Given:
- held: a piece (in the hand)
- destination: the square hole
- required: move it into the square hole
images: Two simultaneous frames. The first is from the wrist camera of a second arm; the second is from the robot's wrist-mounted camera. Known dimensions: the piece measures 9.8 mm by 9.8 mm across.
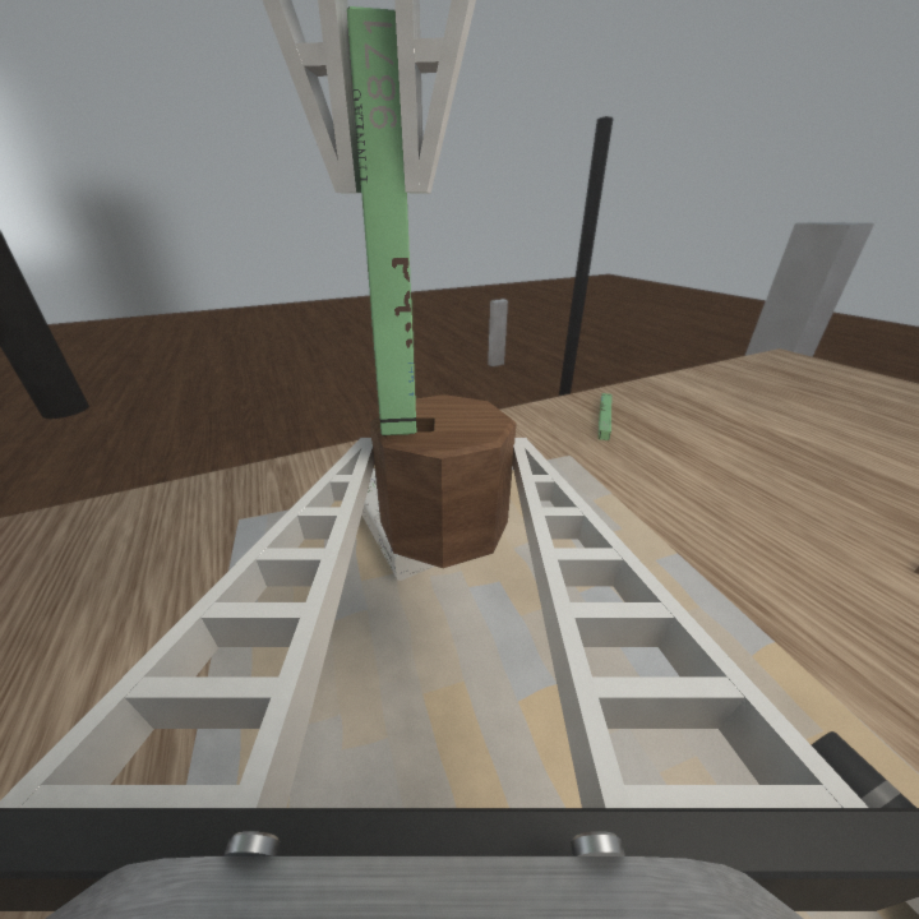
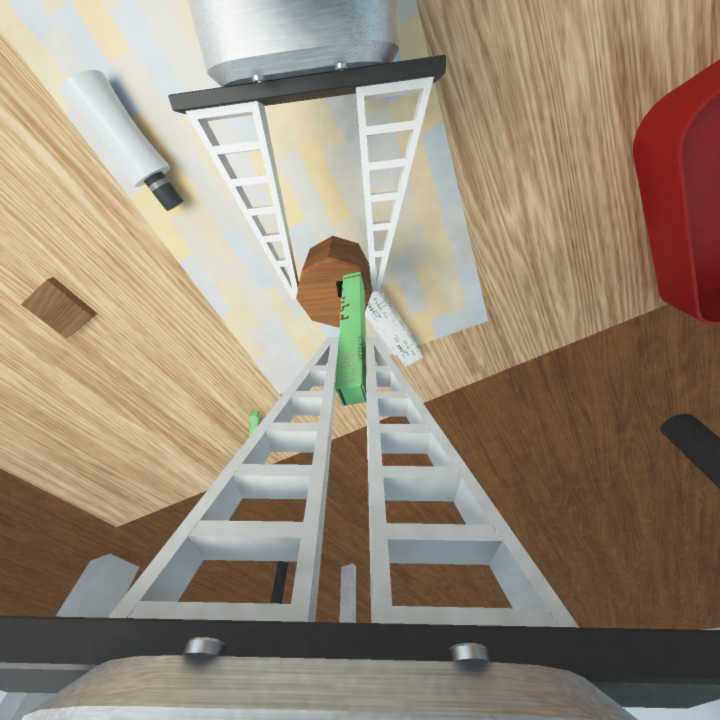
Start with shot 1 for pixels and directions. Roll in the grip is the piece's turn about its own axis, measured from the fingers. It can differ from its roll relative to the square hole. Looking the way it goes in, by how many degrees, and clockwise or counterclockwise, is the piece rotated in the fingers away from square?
It's rotated 14° counterclockwise away from square.
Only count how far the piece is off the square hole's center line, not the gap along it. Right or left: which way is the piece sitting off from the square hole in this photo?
left
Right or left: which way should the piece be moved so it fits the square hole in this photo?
right
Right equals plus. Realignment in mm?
5.5 mm
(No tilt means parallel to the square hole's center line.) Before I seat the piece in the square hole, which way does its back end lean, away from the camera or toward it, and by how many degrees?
Away from the camera, by 3 degrees.
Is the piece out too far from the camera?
No
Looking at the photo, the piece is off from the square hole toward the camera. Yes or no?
Yes
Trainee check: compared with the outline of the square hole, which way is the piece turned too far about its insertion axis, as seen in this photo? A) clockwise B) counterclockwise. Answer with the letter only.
B
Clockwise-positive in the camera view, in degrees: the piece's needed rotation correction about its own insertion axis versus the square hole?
8°
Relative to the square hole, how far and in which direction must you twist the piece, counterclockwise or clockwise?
Twist it 8° clockwise.
